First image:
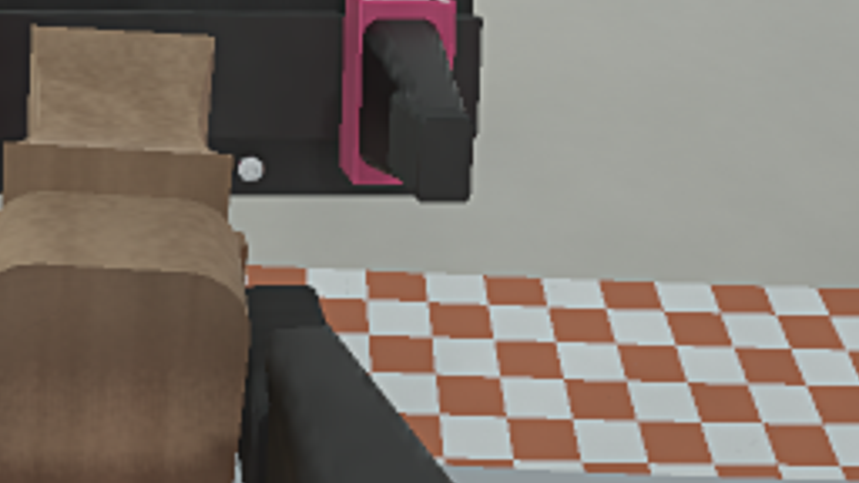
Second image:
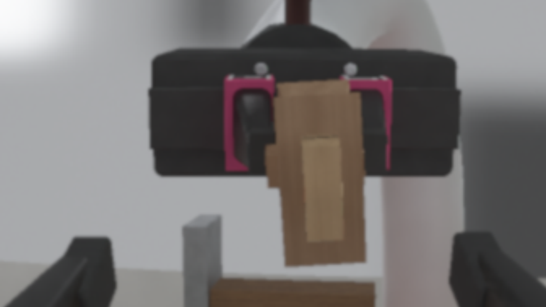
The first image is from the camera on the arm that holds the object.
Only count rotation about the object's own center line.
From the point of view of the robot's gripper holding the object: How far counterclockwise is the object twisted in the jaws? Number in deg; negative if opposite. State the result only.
-4
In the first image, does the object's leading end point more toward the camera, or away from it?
away
